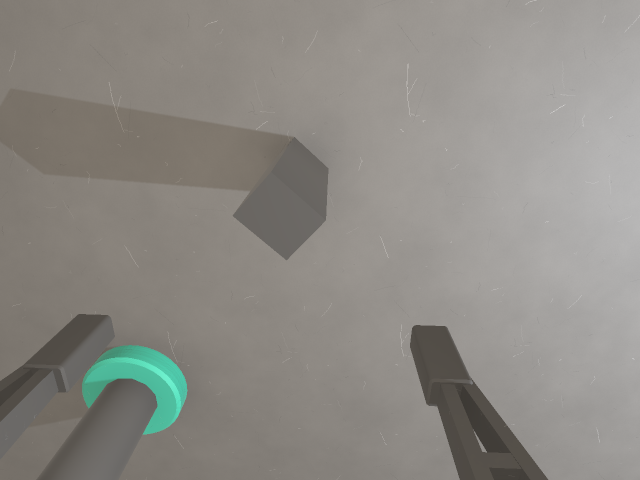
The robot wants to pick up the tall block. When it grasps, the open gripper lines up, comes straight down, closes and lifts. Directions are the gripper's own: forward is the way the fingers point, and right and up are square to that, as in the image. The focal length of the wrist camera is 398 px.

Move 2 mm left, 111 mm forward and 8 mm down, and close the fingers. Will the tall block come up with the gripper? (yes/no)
no
